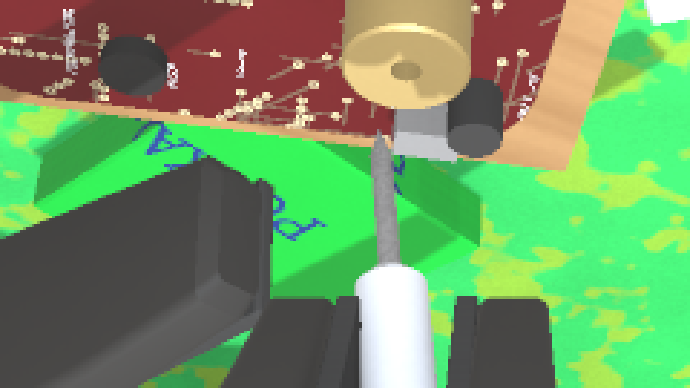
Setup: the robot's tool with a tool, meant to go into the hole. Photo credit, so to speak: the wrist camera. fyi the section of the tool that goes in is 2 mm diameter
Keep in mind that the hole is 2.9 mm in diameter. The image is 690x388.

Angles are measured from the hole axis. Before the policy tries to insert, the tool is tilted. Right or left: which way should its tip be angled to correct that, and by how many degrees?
Right, 6 degrees
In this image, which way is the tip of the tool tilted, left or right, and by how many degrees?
Left, 6 degrees
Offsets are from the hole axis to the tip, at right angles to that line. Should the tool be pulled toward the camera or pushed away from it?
pushed
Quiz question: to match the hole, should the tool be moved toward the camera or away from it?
Away from it
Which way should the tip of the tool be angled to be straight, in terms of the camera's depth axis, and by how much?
Toward the camera, 2°
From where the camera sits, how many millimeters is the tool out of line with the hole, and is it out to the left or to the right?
2.2 mm, to the left
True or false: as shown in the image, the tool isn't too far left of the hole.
False
